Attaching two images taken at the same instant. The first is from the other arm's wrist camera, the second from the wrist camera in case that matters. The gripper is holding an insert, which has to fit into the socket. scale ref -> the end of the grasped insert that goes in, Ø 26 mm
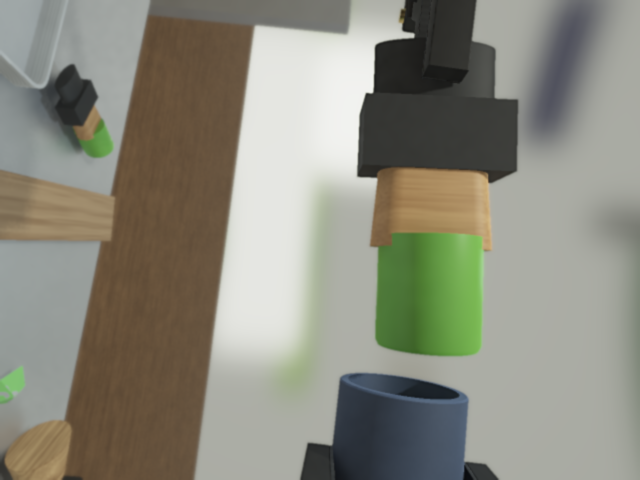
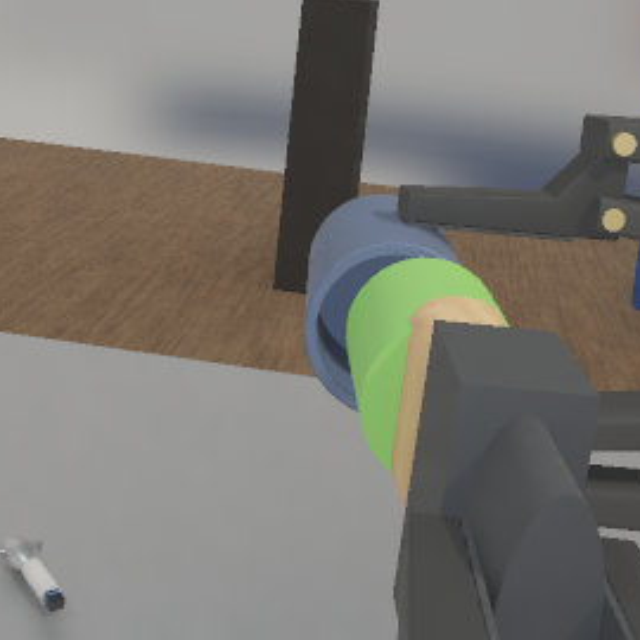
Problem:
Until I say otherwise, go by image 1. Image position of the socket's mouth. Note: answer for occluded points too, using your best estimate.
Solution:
(402, 385)
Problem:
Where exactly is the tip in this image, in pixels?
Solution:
(426, 346)
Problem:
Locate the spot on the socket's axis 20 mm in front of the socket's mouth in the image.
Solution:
(409, 306)
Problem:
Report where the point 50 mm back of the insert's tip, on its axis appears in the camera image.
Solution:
(432, 150)
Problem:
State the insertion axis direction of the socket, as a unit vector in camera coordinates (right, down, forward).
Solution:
[-0.12, 0.98, -0.13]
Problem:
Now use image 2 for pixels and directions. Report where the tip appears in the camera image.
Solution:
(421, 329)
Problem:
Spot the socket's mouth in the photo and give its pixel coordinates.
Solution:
(394, 331)
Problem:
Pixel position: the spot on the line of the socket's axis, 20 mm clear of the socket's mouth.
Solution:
(401, 371)
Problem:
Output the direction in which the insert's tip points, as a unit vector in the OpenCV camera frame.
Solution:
[-0.06, -0.15, 0.99]
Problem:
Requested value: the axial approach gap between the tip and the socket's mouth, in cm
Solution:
1.07 cm
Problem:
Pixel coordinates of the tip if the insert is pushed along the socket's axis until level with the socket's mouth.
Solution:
(416, 310)
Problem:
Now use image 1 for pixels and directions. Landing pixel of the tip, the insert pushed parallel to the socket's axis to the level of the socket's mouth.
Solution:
(422, 390)
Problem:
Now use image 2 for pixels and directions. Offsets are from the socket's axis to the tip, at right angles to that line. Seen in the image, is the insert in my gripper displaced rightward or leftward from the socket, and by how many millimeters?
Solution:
Rightward, 4.8 mm
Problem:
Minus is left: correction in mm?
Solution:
-4.8 mm
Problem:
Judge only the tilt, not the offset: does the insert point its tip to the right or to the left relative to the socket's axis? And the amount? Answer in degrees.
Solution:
left, 2°
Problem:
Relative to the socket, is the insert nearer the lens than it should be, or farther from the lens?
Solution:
Nearer
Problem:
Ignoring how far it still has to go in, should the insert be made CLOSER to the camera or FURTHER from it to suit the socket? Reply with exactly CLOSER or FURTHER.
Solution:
FURTHER
